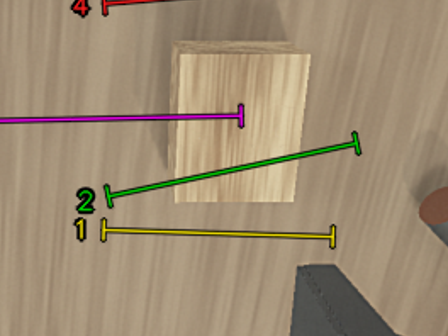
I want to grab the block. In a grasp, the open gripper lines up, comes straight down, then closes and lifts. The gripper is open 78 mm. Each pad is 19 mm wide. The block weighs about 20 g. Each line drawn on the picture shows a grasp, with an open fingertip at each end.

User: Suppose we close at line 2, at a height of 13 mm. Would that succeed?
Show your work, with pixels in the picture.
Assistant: Open fingertips: (108, 196) and (356, 143)
Way in: clear.
The fingers overlap it by 8 mm from their tips.
Width at the pads: 38 mm
Once gripped, the pads press on it about 5° from head-on.
Weight: about 20 g
Center of mass: (231, 120), 16 mm horizontally from the middle of where it's gripped
The pads can hold that.
Answer: Yes
